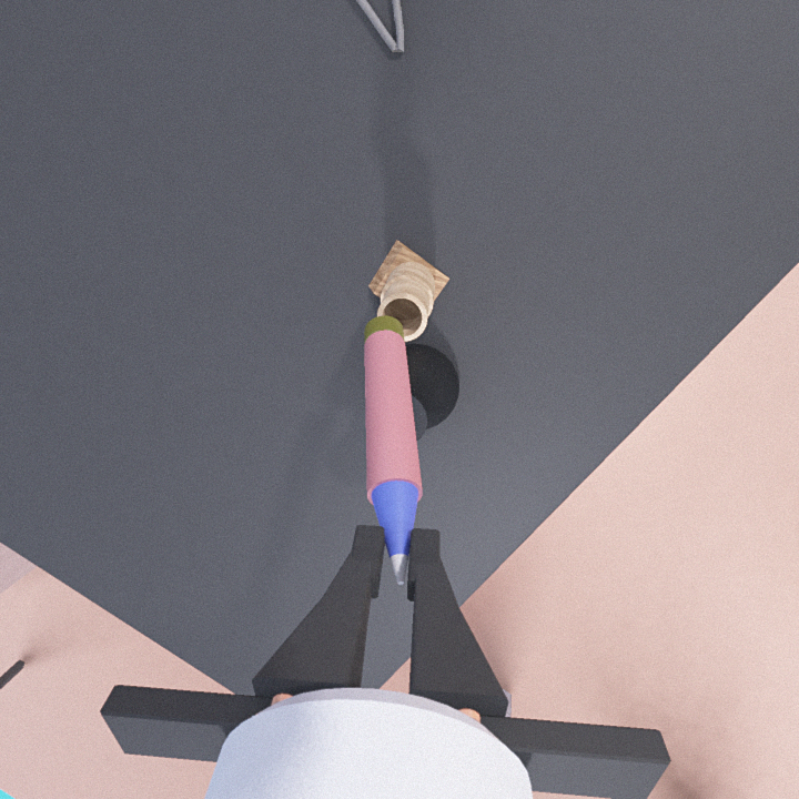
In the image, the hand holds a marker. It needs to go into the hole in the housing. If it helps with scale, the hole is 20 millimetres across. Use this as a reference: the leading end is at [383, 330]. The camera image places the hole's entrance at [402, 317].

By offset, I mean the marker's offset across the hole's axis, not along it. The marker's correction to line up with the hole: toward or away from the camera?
Toward
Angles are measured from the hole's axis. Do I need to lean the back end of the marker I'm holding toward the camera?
Yes.
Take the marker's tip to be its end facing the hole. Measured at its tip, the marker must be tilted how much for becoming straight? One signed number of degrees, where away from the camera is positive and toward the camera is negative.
+13°
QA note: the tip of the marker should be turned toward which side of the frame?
Right
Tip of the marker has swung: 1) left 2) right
1
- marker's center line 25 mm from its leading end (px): [386, 364]
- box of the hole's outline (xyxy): [382, 298, 422, 336]
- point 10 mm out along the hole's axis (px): [400, 324]
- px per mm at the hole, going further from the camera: 1.9
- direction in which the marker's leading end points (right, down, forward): [-0.06, -0.70, 0.71]
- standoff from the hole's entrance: 11.4 mm
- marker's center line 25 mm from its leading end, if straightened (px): [376, 351]
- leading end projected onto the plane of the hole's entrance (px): [386, 323]
